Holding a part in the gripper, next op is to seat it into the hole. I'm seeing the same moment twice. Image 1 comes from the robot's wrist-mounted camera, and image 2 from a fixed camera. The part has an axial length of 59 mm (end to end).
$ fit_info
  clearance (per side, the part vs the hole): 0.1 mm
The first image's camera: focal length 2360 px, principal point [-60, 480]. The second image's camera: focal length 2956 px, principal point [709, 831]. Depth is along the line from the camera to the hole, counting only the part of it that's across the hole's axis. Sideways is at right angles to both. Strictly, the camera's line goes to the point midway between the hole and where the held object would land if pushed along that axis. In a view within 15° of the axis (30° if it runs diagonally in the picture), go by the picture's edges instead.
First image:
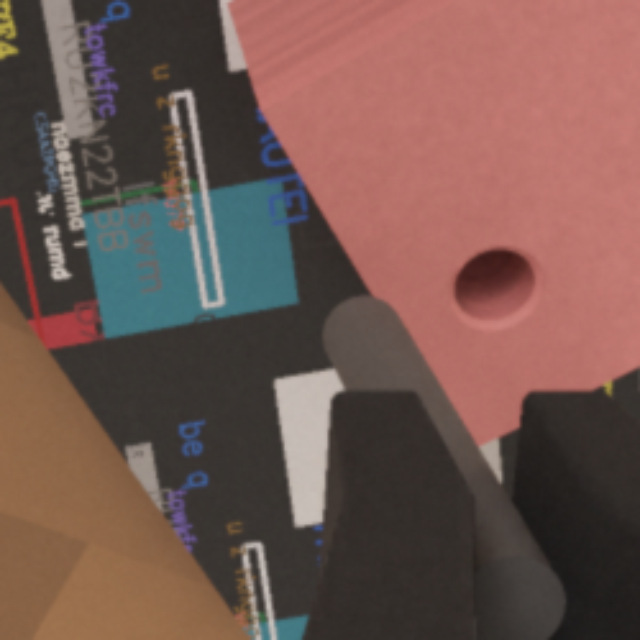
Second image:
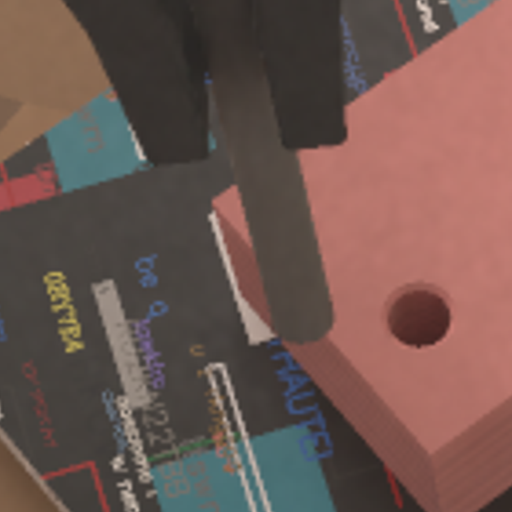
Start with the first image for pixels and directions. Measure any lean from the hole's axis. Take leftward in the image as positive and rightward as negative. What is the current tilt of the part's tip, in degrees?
4°
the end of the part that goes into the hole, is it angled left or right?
left
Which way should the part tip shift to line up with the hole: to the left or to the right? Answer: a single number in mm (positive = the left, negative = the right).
-12.4
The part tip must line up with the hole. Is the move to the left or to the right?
right
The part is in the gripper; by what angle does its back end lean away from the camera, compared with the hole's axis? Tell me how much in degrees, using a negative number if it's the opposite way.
-11
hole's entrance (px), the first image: [496, 289]
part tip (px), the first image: [362, 334]
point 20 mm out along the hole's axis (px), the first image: [547, 402]
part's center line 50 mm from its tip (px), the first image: [482, 553]
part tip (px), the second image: [303, 318]
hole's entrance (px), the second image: [418, 316]
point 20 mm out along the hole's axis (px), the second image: [404, 236]
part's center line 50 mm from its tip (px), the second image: [229, 13]
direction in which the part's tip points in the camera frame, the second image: [0.03, 0.46, 0.89]
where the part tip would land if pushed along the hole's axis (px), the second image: [309, 339]
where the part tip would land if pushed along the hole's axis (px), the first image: [352, 304]
